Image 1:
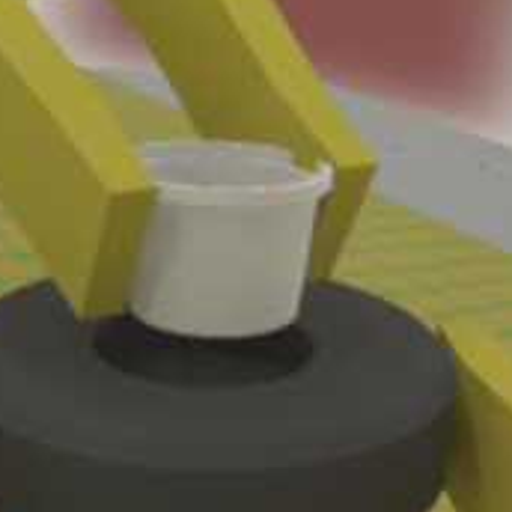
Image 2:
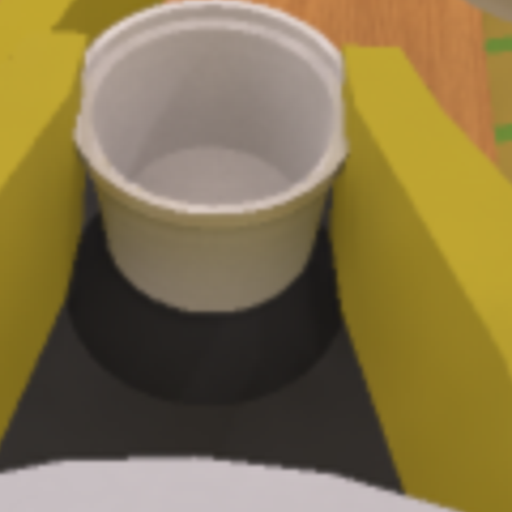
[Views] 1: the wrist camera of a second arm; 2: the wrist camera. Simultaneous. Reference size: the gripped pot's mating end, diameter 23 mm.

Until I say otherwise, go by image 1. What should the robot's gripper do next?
It's lined up and straight, so guide it straight in.
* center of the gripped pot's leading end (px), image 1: (213, 305)
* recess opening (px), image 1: (203, 341)
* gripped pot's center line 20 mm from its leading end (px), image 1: (219, 163)
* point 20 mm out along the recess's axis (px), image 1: (208, 204)
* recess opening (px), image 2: (206, 280)
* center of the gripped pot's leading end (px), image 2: (210, 225)
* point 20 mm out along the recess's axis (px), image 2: (210, 159)
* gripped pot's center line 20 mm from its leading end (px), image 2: (213, 98)
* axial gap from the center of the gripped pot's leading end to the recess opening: 6.3 mm
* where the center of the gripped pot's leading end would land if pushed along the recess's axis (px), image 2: (209, 261)
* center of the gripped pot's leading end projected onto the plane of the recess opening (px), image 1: (211, 348)
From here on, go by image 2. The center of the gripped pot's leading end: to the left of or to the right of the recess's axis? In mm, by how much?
right, 0.2 mm
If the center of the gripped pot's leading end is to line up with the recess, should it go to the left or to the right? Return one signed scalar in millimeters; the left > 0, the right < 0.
0.2
